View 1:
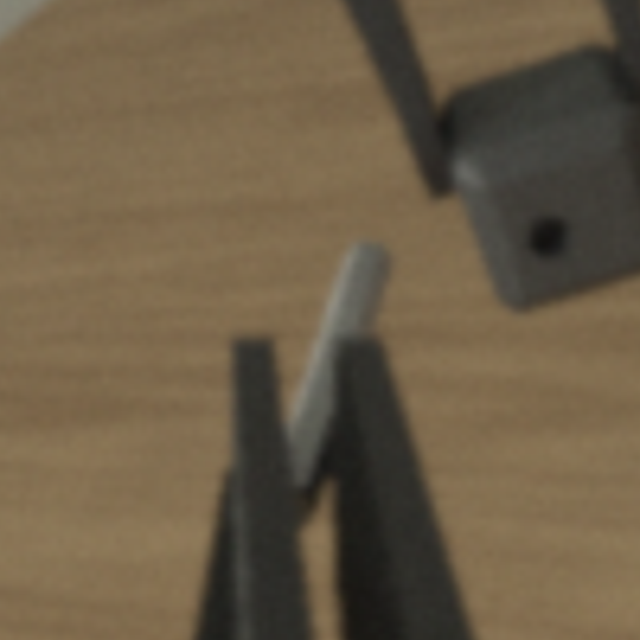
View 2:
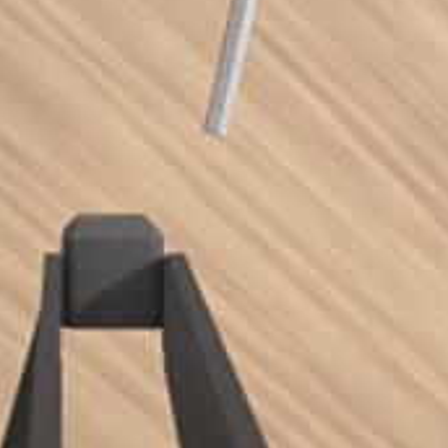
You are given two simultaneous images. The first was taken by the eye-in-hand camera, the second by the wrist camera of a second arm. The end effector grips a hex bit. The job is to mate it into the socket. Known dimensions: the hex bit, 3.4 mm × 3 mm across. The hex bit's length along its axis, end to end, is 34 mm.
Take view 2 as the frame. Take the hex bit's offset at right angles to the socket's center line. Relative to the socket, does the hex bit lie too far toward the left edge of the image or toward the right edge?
It lies too far toward the right edge.
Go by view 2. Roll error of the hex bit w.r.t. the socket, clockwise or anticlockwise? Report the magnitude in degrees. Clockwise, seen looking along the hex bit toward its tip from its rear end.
Can't tell exactly from this view: somewhere between 47.0° clockwise and 10.0° clockwise. I'd look again from closer, or from another side.
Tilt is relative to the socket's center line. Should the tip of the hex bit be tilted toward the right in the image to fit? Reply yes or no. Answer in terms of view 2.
yes
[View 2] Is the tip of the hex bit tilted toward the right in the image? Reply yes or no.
no
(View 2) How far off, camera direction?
7.8 mm too close to the camera.
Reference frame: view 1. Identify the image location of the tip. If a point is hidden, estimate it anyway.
[370, 259]
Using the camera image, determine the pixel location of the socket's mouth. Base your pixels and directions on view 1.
[550, 238]
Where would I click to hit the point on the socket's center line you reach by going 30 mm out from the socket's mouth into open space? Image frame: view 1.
[605, 426]
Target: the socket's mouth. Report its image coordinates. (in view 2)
[125, 216]
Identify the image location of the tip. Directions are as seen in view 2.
[214, 134]
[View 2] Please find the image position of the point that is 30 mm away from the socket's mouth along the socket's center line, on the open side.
[127, 19]
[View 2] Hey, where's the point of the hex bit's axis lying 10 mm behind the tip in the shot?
[229, 65]
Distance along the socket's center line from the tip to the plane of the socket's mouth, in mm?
12.9 mm
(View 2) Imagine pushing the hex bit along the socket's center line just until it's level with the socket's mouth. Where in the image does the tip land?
[212, 223]
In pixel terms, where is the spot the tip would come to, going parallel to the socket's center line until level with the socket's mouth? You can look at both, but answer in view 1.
[360, 188]
